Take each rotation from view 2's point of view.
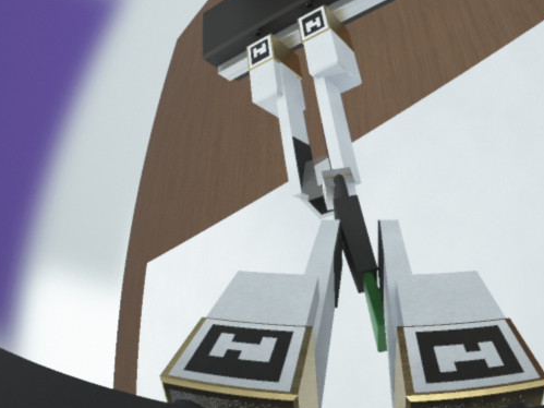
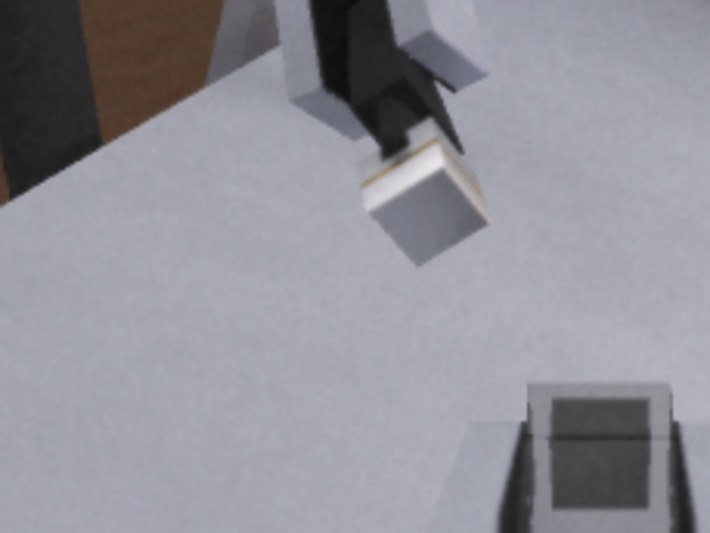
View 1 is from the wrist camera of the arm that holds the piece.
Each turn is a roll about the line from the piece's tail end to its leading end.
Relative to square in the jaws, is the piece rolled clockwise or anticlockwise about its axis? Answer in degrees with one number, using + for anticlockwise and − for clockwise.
-1

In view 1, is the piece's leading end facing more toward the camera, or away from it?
Away
